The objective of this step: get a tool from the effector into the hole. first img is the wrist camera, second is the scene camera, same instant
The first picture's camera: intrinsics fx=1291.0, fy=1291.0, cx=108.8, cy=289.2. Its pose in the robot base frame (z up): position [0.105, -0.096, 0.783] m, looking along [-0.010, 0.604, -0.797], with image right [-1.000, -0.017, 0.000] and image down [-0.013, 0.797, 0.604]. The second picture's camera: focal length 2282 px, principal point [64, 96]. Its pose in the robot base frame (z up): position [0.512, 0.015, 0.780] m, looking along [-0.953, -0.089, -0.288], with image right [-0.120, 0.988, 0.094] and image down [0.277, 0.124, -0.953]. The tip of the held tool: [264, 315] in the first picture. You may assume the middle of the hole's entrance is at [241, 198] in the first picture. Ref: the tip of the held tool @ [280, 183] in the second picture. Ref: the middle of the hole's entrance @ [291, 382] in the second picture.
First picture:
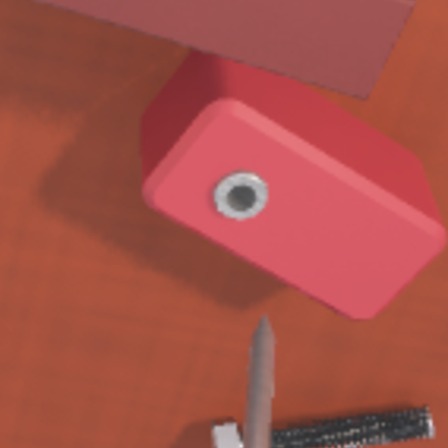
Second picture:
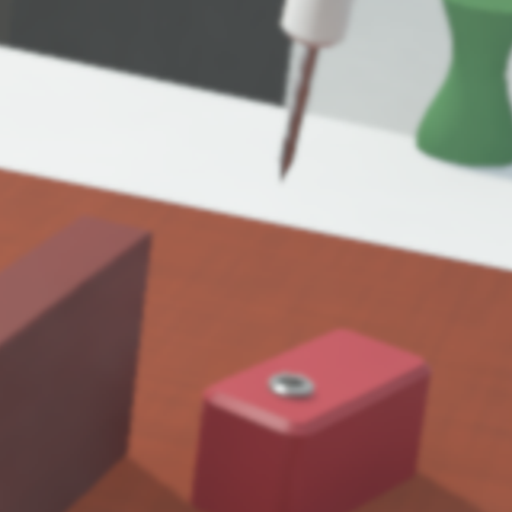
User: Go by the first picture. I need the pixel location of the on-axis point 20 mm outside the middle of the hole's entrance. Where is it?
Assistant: [251, 266]
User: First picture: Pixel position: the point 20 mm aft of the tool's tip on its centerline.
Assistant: [257, 416]
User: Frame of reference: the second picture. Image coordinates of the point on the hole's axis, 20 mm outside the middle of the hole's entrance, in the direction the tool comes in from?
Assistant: [303, 290]
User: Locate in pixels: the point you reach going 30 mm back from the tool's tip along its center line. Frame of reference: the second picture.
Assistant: [311, 46]
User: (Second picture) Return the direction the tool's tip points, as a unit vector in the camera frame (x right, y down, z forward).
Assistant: [-0.16, 0.89, 0.42]
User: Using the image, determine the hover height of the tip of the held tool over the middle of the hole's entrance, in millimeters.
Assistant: 42.1 mm
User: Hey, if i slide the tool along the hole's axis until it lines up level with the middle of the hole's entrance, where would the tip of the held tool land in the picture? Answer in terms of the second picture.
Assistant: [255, 378]
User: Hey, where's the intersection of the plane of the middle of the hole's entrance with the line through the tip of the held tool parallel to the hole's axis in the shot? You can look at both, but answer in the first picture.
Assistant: [241, 162]
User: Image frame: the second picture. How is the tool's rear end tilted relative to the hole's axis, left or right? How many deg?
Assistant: Right, 5°
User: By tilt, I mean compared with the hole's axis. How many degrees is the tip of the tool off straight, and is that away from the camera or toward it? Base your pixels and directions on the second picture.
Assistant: 8°, away from the camera
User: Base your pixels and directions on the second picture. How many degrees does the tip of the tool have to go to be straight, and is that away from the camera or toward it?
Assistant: 8°, toward the camera
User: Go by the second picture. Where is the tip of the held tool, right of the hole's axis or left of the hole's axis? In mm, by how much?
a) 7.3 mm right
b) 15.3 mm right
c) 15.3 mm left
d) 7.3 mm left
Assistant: d
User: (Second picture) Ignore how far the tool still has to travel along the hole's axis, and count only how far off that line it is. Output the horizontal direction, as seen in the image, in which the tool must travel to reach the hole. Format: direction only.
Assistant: right
